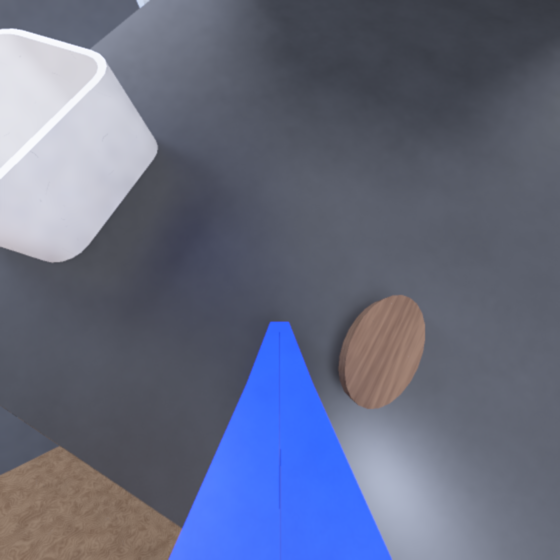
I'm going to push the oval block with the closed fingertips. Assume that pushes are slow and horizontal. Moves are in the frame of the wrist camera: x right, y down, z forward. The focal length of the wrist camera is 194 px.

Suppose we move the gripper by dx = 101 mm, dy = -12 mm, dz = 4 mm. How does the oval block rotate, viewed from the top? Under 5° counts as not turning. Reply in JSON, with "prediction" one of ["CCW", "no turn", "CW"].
{"prediction": "CW"}

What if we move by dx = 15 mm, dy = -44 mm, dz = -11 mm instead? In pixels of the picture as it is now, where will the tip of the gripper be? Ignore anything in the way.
(300, 266)
